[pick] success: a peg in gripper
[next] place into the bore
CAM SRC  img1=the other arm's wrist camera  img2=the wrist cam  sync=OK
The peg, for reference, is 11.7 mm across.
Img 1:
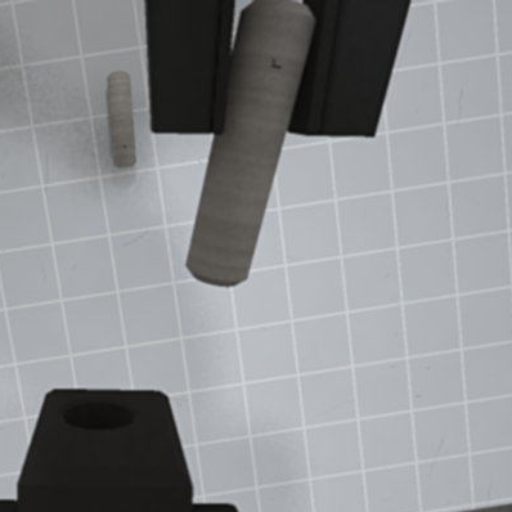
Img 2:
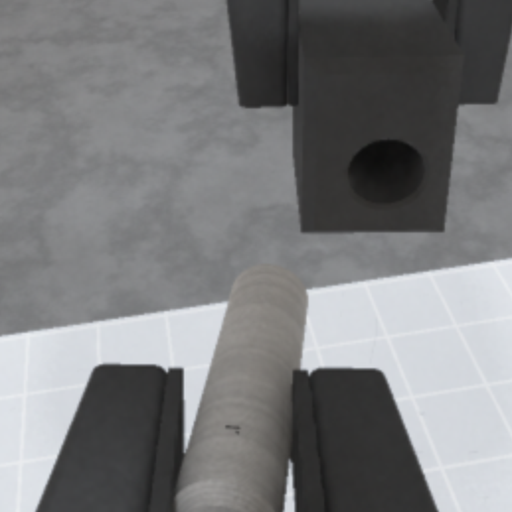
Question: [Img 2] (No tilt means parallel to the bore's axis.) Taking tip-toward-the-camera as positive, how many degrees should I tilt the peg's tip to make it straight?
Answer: 10 degrees
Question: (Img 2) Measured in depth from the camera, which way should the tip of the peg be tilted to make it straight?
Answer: Toward the camera
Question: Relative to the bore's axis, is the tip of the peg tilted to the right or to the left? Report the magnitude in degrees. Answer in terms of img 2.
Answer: 6° right
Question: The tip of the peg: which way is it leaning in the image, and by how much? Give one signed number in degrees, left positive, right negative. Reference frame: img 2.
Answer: -6°
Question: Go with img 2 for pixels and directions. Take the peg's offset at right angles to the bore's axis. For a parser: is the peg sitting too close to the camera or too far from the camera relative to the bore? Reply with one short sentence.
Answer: It is too far from the camera.
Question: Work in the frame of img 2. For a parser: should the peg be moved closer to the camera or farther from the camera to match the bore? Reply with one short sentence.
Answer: It should be moved closer to the camera.
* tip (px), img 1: (214, 279)
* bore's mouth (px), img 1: (98, 412)
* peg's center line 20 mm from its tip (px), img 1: (240, 170)
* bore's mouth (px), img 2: (386, 174)
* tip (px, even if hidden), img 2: (270, 292)
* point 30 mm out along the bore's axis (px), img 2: (420, 288)
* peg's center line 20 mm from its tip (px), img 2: (254, 376)
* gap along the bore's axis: 24.8 mm
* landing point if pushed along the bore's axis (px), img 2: (266, 199)
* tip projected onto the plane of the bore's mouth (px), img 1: (206, 403)
